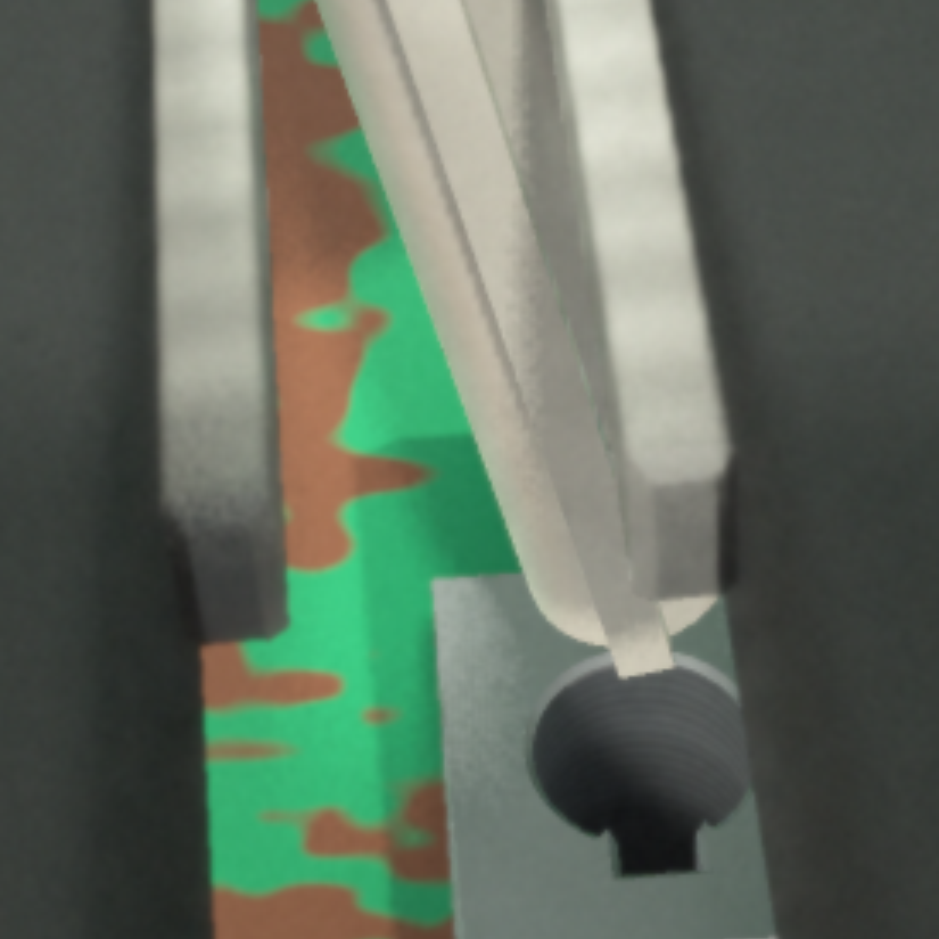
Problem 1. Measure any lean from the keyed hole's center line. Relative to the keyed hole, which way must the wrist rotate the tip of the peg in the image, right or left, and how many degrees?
Left, 11 degrees

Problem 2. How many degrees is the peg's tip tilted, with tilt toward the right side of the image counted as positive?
11°

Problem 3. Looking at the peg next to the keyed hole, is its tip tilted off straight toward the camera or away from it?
Its tip is tilted off away from the camera.

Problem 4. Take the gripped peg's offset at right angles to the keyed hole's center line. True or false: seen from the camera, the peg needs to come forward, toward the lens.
False

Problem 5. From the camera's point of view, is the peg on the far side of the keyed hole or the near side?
The near side

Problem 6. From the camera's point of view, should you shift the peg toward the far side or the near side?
The far side
